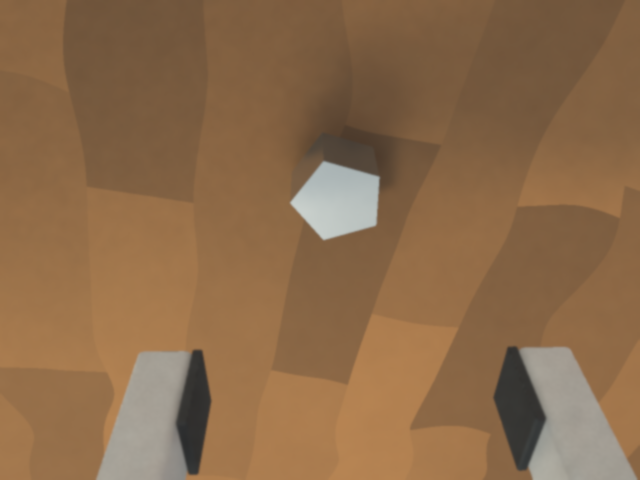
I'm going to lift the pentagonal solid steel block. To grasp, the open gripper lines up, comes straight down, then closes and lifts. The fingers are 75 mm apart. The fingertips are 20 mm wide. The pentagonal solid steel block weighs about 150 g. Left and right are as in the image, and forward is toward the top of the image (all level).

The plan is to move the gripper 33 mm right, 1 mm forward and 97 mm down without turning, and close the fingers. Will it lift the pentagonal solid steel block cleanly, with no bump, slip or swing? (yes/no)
no
